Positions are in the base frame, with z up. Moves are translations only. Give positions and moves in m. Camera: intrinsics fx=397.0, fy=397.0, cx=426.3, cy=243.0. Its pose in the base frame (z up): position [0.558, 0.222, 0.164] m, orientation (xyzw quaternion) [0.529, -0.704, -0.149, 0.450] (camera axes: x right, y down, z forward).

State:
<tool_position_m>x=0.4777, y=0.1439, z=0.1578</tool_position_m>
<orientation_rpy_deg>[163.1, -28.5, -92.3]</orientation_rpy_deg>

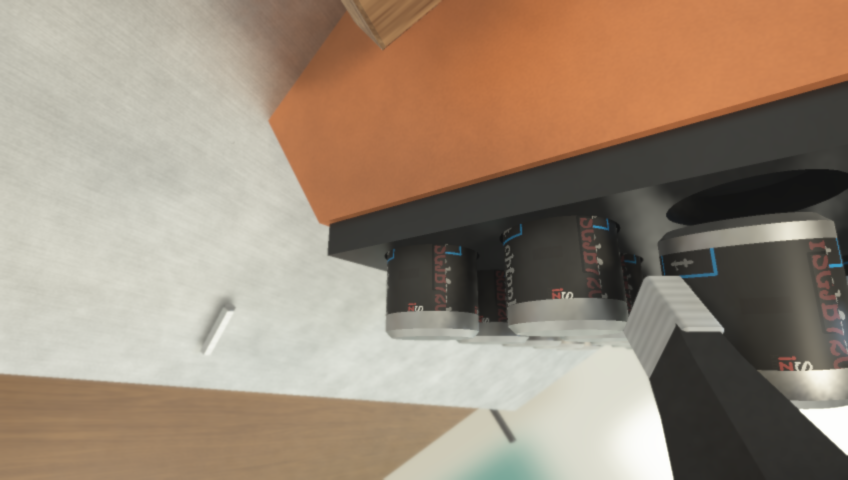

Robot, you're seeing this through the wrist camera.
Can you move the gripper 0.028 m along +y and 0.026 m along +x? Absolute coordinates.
x=0.5037, y=0.1719, z=0.1578
